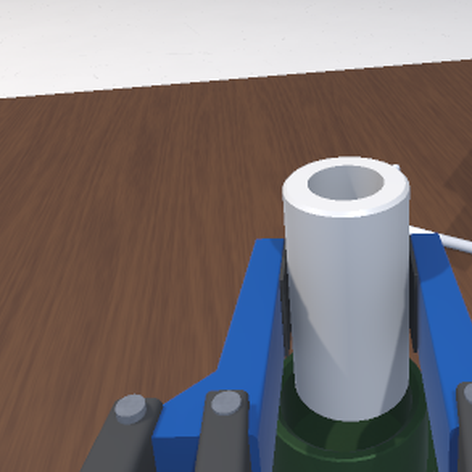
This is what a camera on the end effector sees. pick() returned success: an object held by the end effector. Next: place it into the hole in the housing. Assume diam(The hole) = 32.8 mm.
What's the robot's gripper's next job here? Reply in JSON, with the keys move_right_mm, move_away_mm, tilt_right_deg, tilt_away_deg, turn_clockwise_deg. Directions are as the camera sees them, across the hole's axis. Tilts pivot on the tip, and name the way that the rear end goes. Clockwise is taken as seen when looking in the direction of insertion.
{"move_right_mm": -1.5, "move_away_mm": 0.7, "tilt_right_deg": 0, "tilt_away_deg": 0, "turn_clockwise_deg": 0}
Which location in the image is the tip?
(351, 375)
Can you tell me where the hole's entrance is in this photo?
(346, 390)
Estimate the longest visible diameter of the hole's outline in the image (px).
132
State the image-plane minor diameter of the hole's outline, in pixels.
100
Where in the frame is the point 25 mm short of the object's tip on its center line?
(349, 288)
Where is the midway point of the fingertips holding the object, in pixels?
(348, 273)
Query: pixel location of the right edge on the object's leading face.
(408, 373)
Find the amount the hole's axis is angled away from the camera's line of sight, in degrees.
46
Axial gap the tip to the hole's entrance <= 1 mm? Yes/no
no
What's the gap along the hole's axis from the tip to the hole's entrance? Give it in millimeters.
5.0 mm
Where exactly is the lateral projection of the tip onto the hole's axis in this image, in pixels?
(345, 373)
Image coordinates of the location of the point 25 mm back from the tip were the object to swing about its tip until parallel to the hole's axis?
(349, 288)
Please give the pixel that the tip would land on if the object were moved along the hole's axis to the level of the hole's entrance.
(352, 392)
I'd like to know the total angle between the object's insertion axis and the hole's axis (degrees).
0
